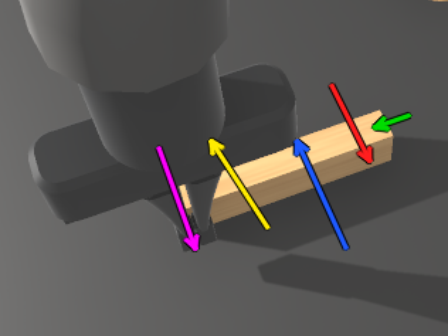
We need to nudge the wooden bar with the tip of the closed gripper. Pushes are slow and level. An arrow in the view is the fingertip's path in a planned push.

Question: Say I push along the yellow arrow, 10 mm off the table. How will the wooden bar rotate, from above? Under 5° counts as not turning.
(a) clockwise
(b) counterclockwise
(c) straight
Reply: a
